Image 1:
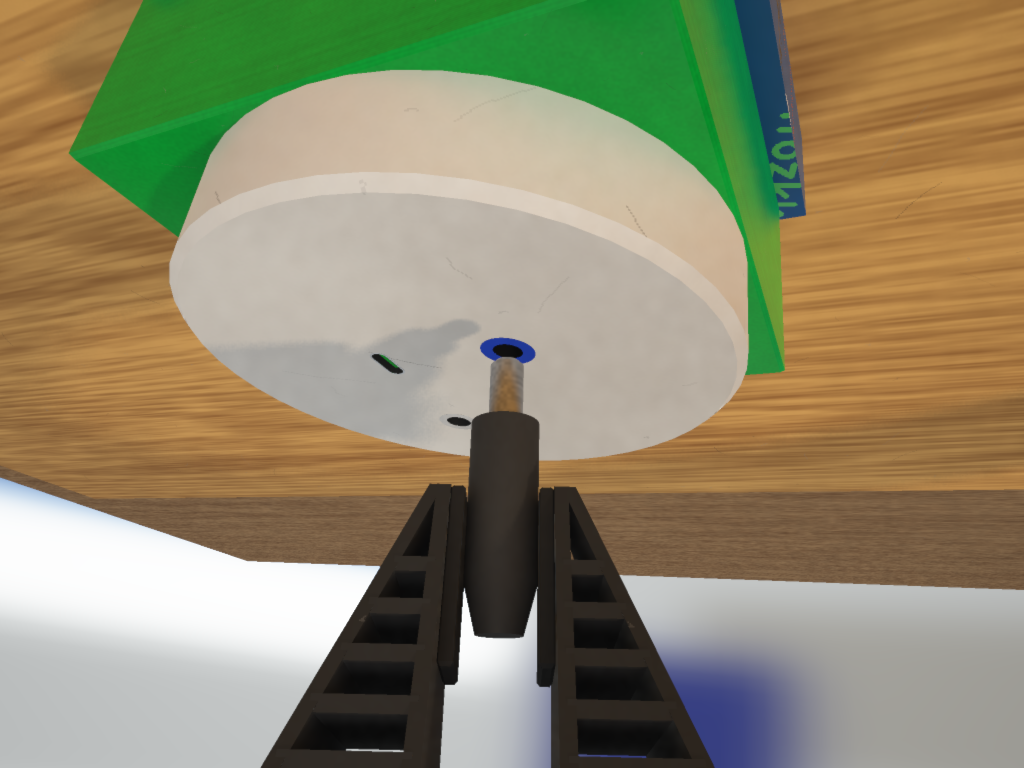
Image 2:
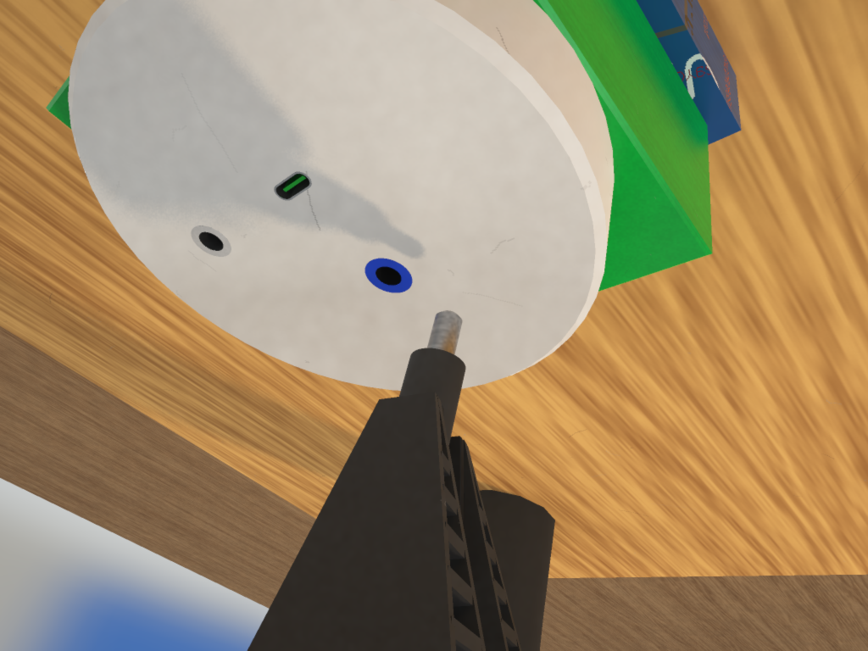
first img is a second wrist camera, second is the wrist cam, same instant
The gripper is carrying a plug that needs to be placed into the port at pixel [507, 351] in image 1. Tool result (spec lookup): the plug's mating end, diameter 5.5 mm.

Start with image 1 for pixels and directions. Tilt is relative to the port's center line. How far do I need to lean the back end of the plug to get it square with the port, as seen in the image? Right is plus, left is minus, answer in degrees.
-6°
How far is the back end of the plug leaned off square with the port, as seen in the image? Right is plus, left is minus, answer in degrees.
6°
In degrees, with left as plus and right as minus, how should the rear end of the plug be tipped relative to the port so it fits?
+6°
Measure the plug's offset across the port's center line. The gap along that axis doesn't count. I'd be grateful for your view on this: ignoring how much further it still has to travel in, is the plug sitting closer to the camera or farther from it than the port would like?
closer
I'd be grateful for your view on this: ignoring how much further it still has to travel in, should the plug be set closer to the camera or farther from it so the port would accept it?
farther
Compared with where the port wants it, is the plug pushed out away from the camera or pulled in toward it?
Pulled in
